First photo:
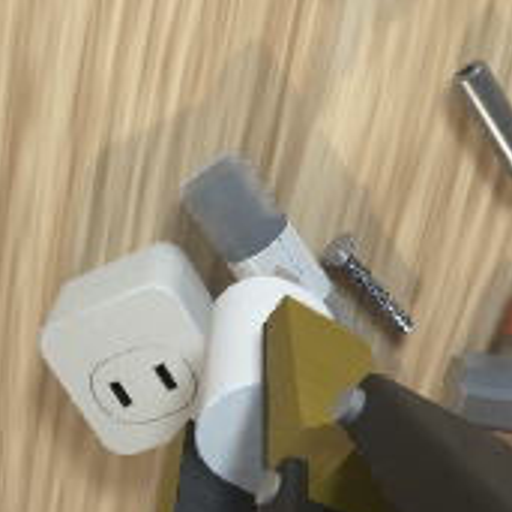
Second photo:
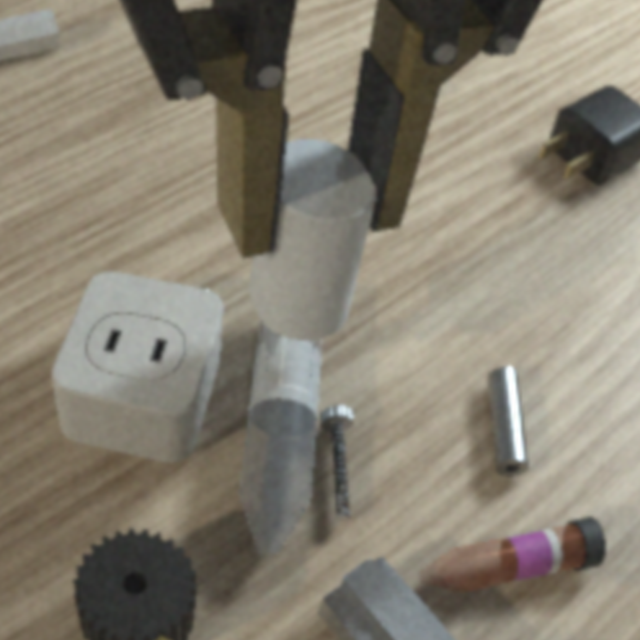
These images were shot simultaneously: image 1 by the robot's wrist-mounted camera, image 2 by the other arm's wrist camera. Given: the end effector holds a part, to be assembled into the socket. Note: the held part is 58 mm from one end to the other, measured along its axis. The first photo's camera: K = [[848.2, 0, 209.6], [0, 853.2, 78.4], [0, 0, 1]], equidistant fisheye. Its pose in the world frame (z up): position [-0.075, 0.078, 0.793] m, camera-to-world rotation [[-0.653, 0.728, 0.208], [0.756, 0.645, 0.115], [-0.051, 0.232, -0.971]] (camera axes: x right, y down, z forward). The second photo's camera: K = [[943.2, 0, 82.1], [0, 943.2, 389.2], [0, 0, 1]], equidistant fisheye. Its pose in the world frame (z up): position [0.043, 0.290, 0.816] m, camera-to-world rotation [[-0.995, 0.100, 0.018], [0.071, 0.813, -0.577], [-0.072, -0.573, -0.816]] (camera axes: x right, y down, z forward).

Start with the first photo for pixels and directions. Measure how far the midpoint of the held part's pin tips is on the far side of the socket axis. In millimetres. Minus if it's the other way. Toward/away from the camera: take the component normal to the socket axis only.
-30.3
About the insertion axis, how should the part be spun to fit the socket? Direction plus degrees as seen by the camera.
CW 30°
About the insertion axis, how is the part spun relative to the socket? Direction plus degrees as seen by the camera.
CCW 30°
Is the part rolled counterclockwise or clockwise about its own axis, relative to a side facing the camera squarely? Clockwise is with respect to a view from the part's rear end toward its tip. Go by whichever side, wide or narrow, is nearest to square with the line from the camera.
clockwise
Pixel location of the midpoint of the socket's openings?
(143,385)
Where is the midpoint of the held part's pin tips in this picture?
(271,294)
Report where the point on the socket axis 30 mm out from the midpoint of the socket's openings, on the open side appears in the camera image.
(126,461)
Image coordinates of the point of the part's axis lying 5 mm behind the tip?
(271,304)
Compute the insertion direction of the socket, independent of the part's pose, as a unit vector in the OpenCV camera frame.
[0.05, -0.23, 0.97]
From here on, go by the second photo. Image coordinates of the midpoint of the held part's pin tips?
(290,342)
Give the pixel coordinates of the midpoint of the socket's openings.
(135,345)
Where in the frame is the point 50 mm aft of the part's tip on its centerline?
(314,203)
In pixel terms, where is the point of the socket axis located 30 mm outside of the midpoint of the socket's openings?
(132,269)
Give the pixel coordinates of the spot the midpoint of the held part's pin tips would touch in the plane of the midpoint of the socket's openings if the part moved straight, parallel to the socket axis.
(290,346)
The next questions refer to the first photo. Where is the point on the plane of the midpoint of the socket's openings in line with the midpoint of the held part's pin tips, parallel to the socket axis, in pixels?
(271,291)
